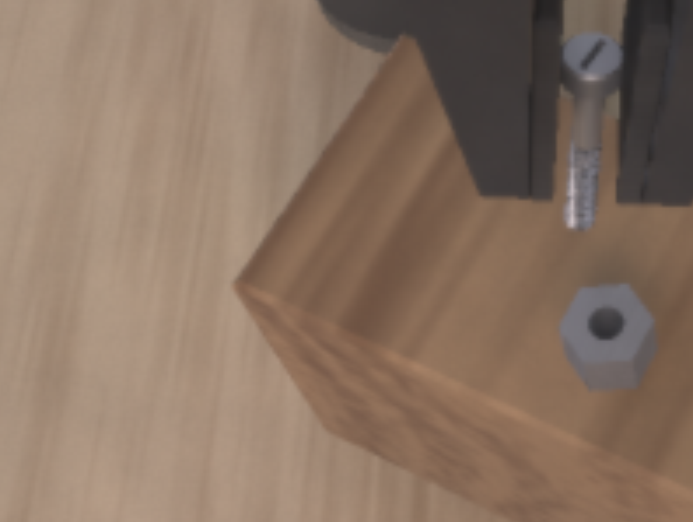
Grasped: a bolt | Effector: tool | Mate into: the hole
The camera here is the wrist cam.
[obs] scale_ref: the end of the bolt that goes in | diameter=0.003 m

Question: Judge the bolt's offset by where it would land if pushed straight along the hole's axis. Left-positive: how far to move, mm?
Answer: -0.6 mm

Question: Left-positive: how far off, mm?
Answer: 0.6 mm

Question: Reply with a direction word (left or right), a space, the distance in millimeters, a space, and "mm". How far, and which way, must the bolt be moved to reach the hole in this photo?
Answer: right 0.6 mm

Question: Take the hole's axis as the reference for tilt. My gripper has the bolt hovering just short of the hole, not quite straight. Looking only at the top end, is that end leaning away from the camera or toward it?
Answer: Away from the camera.

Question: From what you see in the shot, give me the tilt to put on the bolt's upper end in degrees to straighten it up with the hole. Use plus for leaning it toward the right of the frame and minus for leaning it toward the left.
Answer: -9°

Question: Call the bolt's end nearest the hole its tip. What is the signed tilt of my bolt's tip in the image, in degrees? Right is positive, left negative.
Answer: -9°

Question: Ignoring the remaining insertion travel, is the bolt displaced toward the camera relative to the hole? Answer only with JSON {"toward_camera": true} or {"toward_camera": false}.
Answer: {"toward_camera": false}

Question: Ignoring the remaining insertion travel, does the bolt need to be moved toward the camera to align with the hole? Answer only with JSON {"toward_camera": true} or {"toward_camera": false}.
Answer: {"toward_camera": true}
